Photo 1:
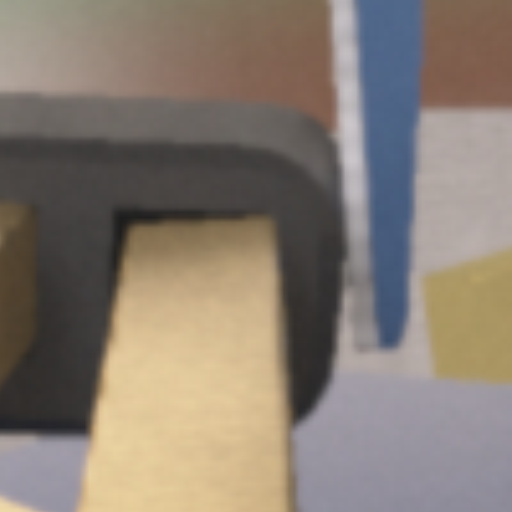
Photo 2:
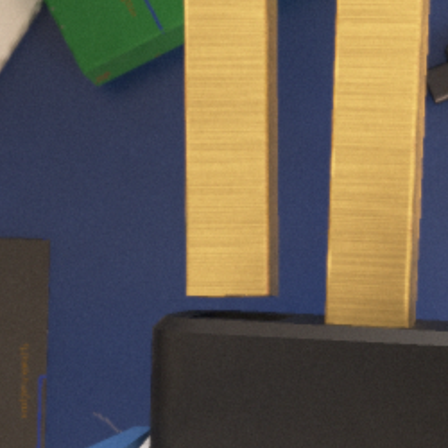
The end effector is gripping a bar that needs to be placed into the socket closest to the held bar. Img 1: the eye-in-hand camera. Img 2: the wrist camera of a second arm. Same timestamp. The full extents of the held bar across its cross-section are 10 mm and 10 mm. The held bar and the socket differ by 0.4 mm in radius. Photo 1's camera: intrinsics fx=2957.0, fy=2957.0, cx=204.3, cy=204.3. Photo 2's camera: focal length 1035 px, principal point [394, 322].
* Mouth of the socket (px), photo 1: [188, 288]
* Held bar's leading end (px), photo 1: [206, 294]
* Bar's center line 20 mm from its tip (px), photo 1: [203, 363]
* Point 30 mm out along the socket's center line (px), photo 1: [152, 361]
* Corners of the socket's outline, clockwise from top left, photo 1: [112, 207], [269, 213], [264, 369], [107, 362]
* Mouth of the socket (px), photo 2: [244, 315]
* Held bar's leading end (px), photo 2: [234, 296]
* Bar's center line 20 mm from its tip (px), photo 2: [232, 134]
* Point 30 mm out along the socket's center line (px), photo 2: [252, 69]
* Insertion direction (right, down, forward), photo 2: [-0.04, 1.00, 0.07]
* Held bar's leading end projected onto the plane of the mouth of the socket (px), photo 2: [233, 315]
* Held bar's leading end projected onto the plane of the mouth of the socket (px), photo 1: [208, 289]
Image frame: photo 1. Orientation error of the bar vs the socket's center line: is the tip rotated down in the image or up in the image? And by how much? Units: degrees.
4° up
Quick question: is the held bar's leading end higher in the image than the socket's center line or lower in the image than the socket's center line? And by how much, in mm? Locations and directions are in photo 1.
0.0 mm
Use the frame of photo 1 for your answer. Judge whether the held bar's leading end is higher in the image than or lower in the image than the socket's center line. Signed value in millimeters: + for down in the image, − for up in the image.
0.0
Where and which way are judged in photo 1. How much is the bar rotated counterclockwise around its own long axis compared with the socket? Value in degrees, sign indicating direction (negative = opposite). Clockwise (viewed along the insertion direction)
+5
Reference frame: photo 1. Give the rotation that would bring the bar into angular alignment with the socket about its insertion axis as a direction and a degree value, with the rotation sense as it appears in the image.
clockwise 5 deg
